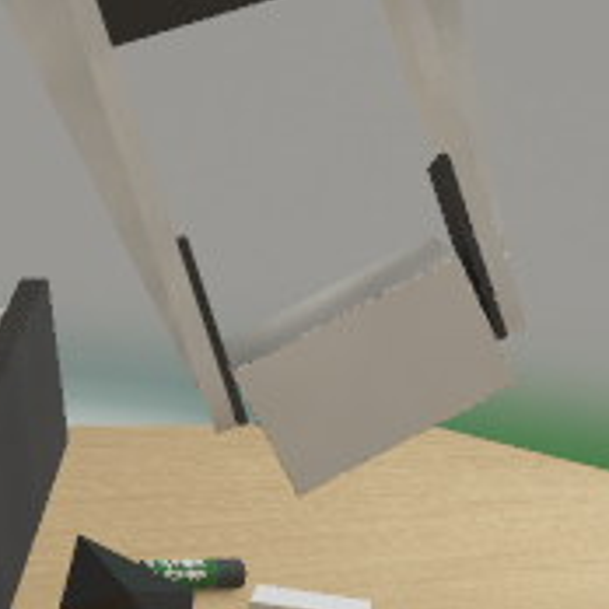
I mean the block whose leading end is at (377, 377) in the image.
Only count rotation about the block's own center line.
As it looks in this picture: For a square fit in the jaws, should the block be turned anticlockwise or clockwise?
Clockwise

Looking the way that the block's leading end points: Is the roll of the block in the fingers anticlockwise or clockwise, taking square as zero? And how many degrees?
Clockwise, 10 deg

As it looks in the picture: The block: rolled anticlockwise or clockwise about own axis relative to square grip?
Anticlockwise

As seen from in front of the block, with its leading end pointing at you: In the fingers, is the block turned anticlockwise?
Yes
